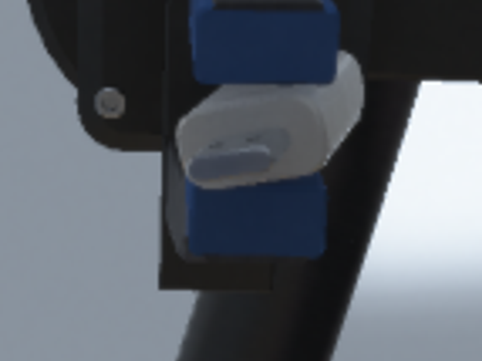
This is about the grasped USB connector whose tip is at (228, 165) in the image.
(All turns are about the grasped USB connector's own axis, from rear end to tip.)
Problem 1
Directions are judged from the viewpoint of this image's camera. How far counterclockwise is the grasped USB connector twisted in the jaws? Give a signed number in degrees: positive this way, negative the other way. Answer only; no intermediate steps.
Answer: 16
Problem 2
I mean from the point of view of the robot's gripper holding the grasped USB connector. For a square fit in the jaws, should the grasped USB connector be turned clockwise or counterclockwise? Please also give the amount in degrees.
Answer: counterclockwise, 16 deg
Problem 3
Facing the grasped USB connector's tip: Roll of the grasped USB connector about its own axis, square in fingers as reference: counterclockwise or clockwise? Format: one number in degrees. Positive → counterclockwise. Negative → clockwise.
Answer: 16
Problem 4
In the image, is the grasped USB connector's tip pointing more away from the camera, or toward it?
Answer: toward
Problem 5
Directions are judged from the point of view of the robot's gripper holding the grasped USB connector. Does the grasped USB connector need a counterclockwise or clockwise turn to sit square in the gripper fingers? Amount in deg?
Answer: counterclockwise, 16 deg
